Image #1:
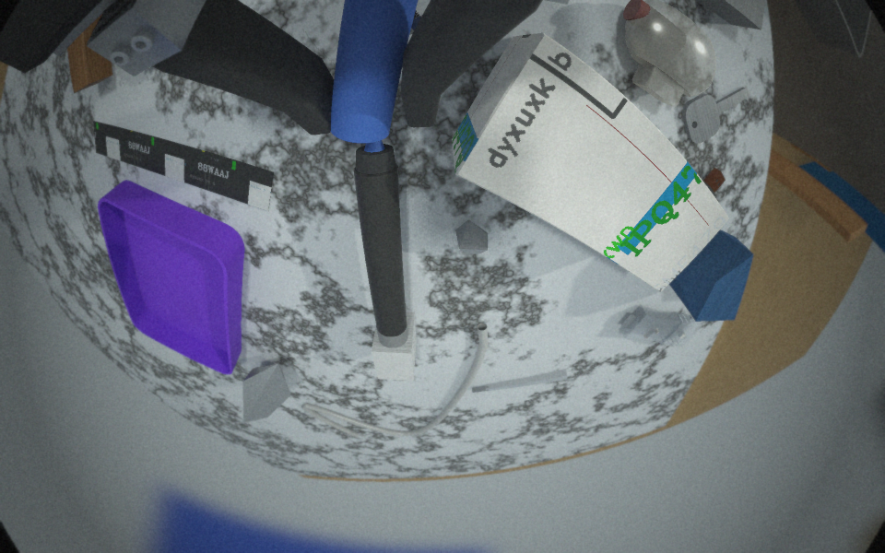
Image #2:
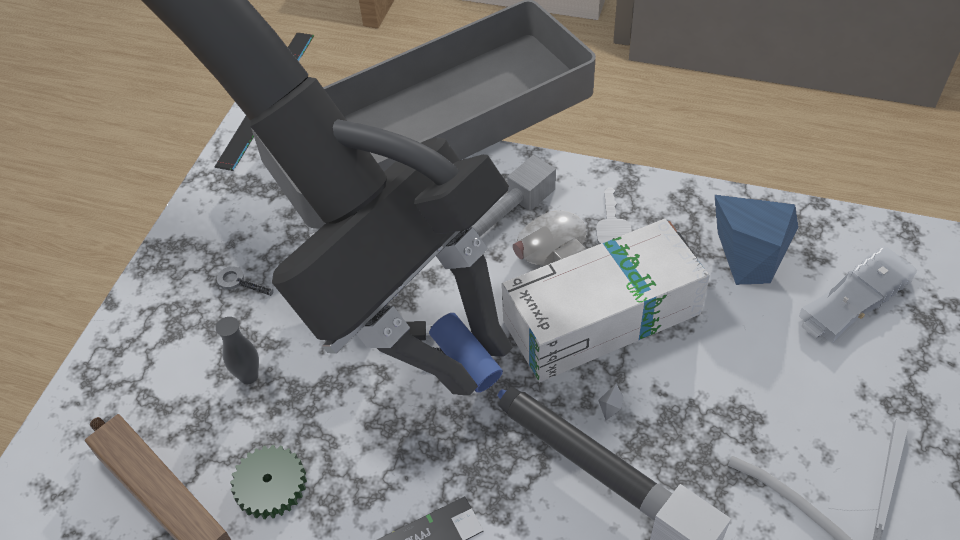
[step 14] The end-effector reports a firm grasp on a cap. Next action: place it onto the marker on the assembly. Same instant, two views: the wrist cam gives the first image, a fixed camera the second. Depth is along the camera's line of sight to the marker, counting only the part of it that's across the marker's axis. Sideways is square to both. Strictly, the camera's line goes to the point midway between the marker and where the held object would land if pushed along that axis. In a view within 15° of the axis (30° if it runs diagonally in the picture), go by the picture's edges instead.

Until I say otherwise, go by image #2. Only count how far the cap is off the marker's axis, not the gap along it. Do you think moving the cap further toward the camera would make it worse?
Yes
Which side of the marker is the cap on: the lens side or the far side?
the lens side
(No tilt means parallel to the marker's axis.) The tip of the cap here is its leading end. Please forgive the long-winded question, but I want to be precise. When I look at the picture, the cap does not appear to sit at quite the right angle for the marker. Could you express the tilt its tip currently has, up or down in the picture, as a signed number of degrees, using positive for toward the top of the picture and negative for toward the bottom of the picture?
-15.1°
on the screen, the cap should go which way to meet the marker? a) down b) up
a
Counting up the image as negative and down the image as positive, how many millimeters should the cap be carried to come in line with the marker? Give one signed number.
+1.9 mm
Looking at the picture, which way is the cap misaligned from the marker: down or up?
Up
